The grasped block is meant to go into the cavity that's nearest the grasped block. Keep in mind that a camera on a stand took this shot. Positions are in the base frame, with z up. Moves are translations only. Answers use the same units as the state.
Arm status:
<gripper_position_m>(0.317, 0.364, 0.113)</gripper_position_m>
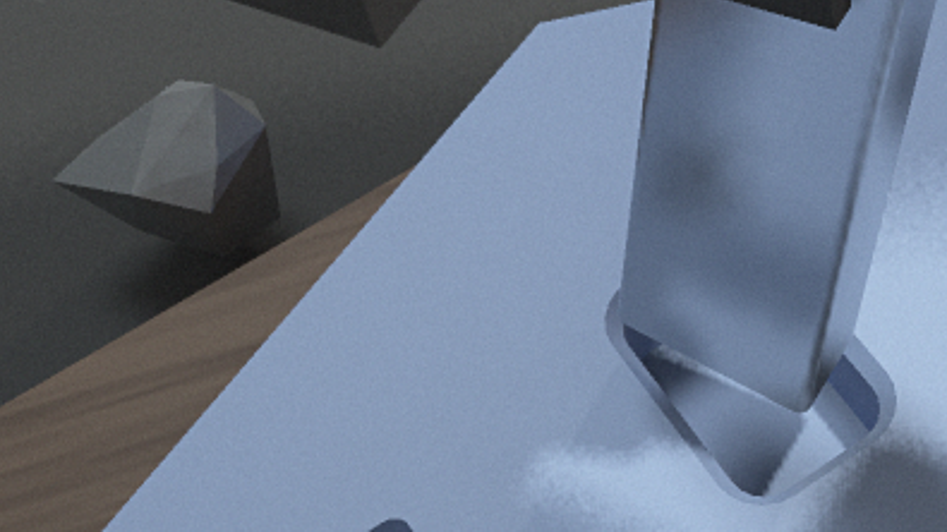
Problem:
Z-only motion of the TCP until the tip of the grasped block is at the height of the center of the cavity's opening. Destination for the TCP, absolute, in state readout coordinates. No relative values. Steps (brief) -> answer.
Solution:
Now at (0.317, 0.364, 0.113)
Move by (0.000, 0.000, -0.007)
x: 0.317 + 0.000 = 0.317
y: 0.364 + 0.000 = 0.364
z: 0.113 - 0.007 = 0.106
=> (0.317, 0.364, 0.106)
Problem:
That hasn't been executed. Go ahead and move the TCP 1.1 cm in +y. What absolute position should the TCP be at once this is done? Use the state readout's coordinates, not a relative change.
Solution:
(0.317, 0.375, 0.113)
